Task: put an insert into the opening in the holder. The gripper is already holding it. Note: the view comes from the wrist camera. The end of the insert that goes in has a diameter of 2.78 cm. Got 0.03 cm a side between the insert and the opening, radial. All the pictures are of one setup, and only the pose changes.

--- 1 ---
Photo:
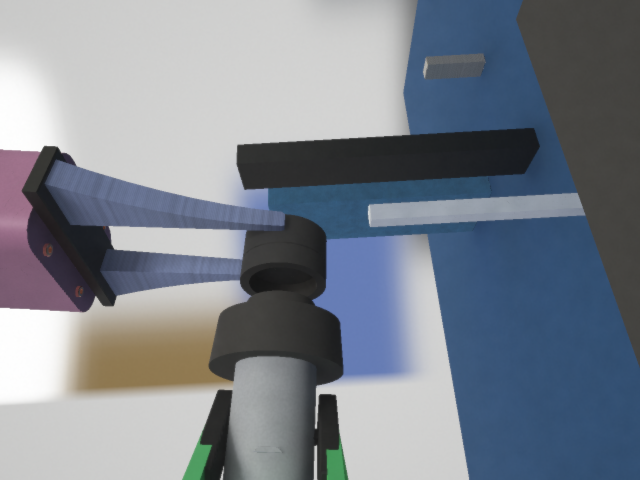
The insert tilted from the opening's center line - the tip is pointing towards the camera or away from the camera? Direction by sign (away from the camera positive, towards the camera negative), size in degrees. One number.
-3.8

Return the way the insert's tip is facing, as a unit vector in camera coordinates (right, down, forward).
[0.02, -0.86, 0.51]

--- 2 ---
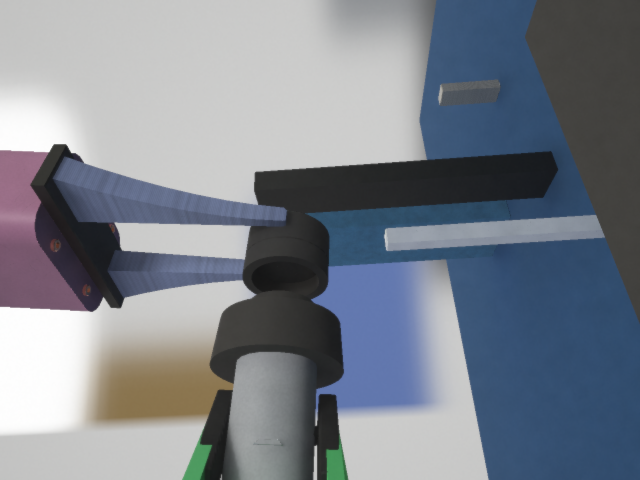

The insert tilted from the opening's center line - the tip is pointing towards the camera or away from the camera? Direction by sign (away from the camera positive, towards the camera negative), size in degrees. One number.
-2.6

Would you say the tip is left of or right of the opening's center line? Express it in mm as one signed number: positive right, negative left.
-0.3

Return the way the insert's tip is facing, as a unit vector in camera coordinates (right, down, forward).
[0.03, -0.82, 0.58]
